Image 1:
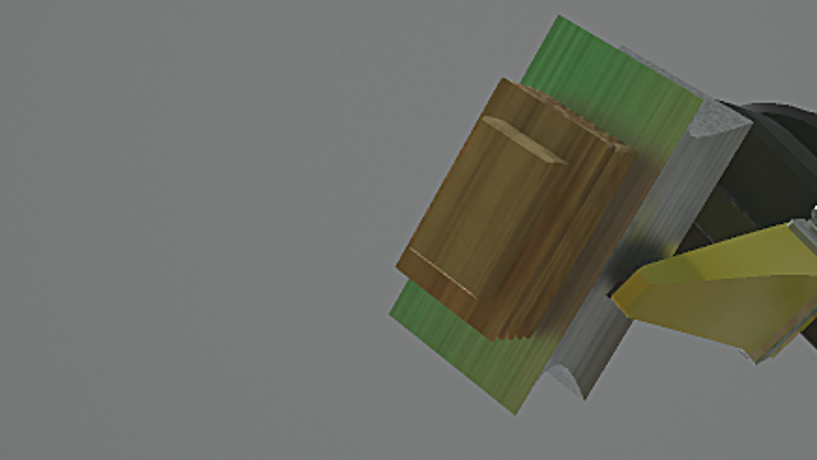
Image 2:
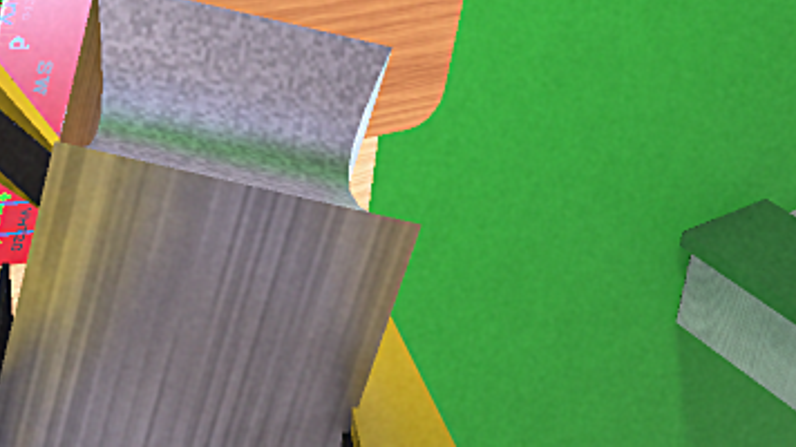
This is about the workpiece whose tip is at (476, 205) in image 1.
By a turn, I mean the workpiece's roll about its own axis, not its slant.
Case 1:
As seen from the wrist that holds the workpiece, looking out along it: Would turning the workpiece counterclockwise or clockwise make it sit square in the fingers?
Counterclockwise

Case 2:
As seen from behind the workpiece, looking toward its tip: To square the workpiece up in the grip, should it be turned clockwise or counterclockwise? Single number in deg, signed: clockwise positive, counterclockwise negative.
-14
